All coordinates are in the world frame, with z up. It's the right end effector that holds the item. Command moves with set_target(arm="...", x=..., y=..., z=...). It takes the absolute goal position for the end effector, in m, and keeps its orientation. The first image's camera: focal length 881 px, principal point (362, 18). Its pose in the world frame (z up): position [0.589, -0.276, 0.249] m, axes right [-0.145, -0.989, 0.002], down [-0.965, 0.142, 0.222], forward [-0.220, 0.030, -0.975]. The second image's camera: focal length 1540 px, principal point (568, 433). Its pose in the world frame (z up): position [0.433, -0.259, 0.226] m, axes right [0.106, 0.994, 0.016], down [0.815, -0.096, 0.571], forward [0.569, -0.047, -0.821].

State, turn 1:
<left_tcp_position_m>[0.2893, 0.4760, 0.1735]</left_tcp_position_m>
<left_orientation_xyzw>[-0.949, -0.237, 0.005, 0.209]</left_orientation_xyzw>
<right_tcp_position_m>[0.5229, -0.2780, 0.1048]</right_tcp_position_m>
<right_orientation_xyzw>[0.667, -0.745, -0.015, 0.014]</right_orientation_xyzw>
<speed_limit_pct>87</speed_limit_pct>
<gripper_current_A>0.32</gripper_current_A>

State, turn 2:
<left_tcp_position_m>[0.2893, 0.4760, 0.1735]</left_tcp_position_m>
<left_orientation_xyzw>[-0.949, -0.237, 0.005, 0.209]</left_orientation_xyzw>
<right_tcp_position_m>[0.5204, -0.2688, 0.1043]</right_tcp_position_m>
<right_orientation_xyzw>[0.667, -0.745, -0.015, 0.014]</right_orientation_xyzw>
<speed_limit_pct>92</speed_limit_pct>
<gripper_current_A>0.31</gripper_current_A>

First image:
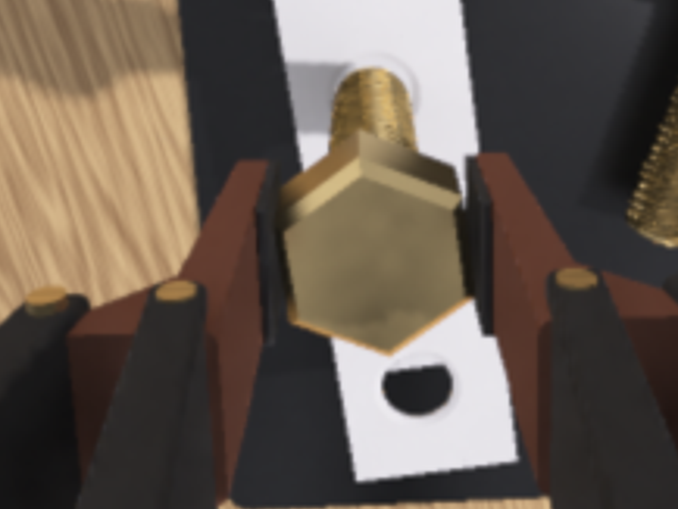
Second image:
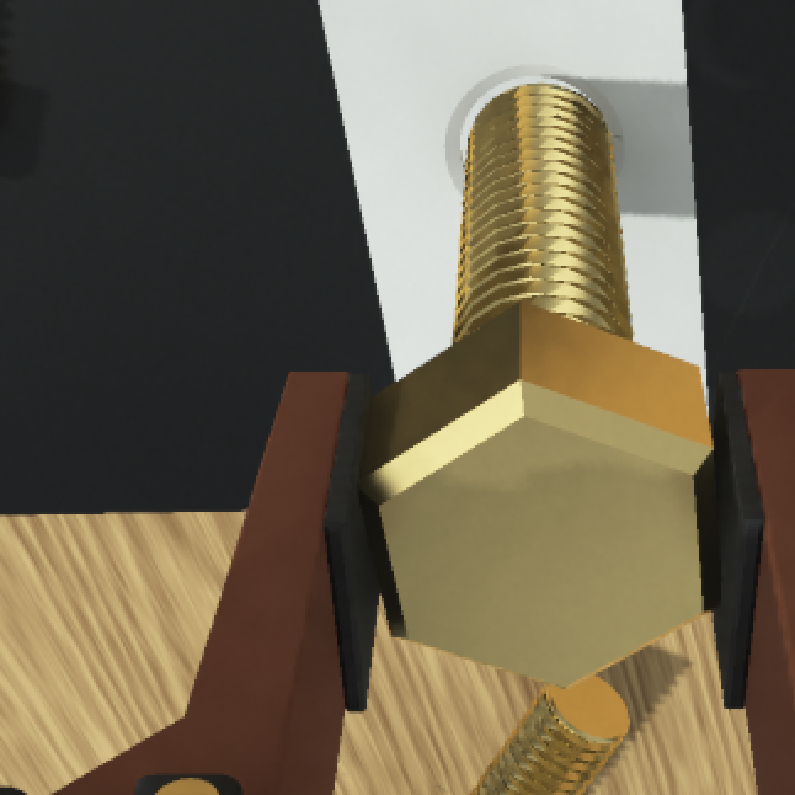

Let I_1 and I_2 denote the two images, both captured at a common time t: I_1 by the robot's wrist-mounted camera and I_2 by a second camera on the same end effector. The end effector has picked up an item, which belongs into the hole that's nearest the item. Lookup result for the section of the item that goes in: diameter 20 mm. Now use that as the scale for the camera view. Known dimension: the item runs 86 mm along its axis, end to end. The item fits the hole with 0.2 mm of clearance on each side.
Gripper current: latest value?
0.31 A

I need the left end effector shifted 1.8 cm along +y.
set_target(arm="left", x=0.2893, y=0.4940, z=0.1735)

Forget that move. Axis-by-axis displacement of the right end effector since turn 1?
[-0.0025, 0.0092, -0.0005]
